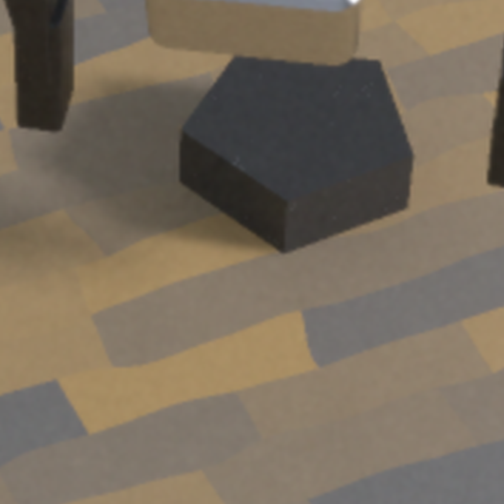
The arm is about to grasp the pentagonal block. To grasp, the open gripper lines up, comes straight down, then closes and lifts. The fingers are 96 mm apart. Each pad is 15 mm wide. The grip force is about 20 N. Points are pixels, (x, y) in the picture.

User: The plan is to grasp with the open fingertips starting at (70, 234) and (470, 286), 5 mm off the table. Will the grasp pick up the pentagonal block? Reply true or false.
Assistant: false
